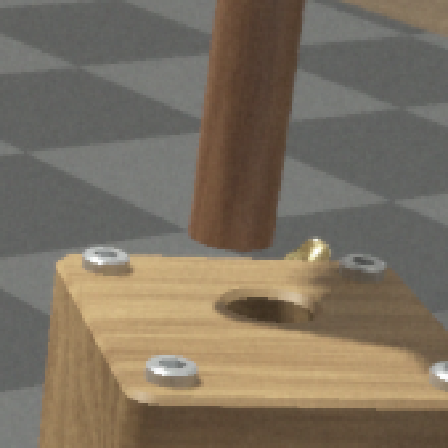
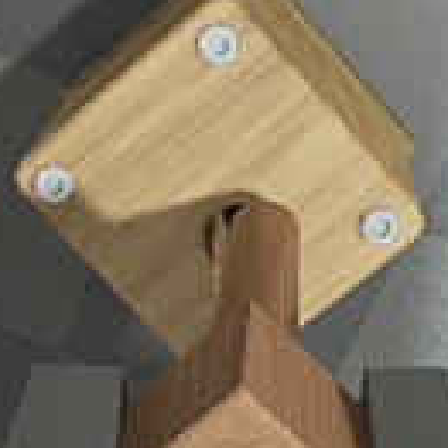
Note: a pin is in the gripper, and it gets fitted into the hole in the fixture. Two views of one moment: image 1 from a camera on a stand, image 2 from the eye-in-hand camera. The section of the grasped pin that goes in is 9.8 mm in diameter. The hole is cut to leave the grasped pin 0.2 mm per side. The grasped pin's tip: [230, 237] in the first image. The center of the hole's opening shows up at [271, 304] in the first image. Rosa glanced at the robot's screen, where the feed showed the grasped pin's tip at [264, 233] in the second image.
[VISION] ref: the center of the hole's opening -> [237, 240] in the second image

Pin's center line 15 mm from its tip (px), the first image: [246, 110]
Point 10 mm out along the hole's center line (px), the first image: [282, 222]
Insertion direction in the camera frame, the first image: [-0.09, 0.92, 0.38]
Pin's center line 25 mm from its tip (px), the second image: [257, 308]
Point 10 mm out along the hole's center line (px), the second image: [233, 266]
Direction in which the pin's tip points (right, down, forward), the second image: [0.05, -0.20, 0.98]
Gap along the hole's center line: 8.2 mm
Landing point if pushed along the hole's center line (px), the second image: [266, 213]
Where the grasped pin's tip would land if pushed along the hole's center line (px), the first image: [222, 304]
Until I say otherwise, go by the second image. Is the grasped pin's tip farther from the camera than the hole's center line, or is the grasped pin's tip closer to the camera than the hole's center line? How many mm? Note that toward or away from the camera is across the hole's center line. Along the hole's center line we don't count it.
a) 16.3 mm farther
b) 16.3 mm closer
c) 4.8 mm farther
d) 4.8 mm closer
d
